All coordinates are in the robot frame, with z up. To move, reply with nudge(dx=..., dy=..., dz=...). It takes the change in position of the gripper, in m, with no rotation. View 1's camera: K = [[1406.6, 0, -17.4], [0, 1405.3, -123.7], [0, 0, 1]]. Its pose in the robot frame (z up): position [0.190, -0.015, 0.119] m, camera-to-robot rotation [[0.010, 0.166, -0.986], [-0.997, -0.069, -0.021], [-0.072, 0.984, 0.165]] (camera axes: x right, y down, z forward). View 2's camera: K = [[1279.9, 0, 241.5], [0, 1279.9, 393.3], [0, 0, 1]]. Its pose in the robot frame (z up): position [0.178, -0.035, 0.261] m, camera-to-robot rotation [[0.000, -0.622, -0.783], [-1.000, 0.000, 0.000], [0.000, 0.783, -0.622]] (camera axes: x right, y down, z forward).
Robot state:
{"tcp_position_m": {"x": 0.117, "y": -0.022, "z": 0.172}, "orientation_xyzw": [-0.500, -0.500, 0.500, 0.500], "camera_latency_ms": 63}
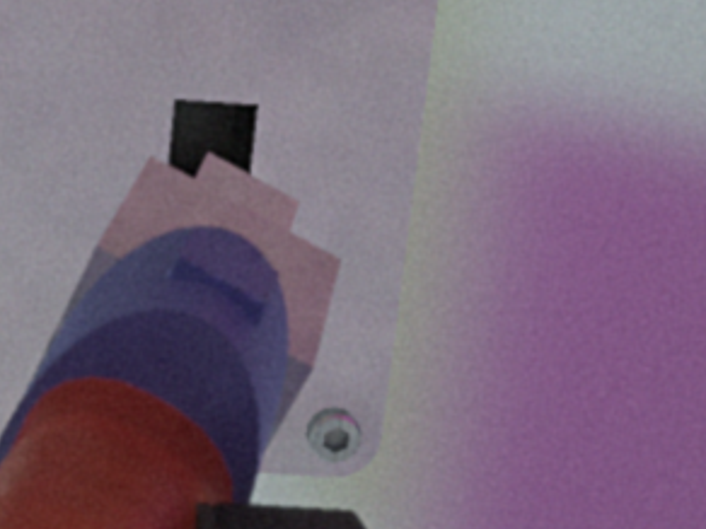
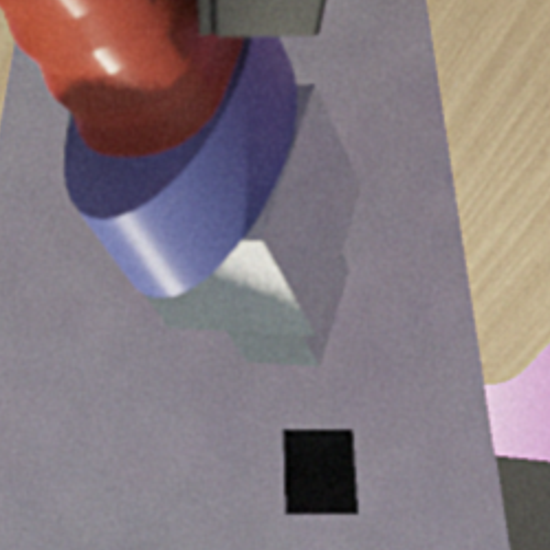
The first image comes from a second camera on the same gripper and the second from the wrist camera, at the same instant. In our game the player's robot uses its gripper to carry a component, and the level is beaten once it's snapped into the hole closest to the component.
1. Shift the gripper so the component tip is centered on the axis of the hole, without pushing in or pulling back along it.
nudge(dx=0.000, dy=-0.003, dz=0.003)

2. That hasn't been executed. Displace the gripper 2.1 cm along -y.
nudge(dx=0.000, dy=-0.021, dz=0.000)

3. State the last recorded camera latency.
63 ms
